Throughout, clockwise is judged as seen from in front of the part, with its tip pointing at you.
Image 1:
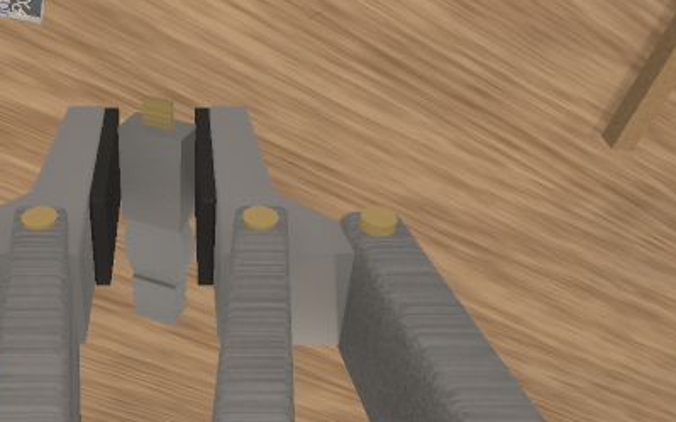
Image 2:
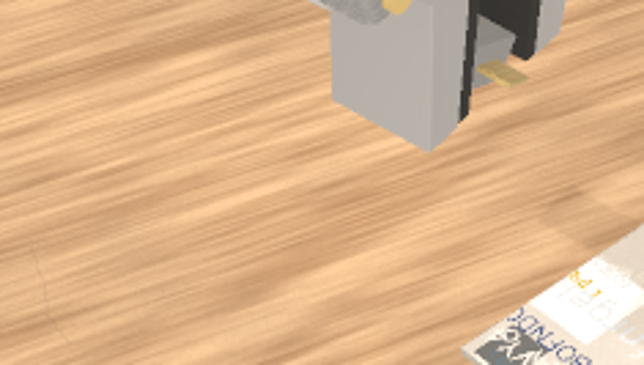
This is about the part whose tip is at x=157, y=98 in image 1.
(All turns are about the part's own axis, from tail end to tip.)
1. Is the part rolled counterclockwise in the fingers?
no
